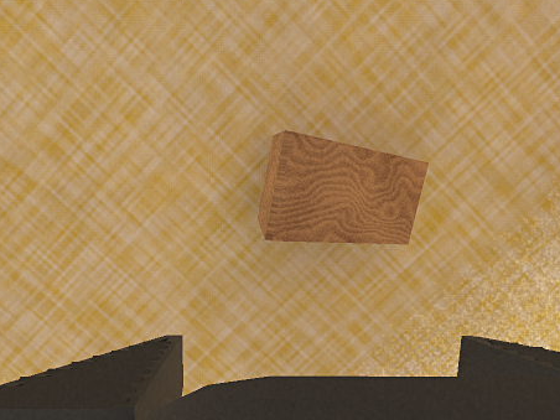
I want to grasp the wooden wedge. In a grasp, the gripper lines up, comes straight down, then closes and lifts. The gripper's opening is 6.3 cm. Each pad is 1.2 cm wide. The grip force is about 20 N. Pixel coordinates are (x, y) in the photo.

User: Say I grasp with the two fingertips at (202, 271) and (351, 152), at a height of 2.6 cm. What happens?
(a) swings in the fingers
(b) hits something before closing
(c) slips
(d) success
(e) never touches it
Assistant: b
